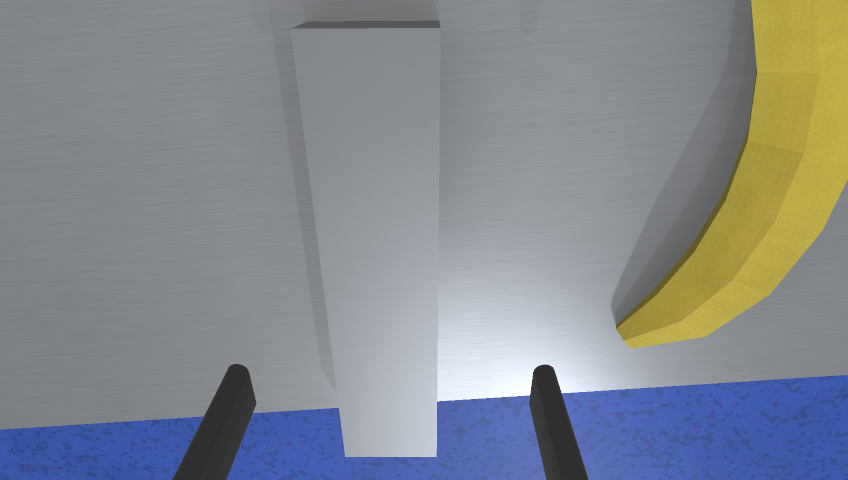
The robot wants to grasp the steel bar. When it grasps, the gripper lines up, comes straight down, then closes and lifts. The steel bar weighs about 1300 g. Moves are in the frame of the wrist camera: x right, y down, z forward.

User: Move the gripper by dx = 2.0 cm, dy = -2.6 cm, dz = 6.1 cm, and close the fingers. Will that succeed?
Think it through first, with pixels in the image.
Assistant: Open fingertips: (360, 272) and (548, 271)
Their height above the table: 0.8 cm
Way in: a finger hits the steel bar at (348, 275).
Answer: No
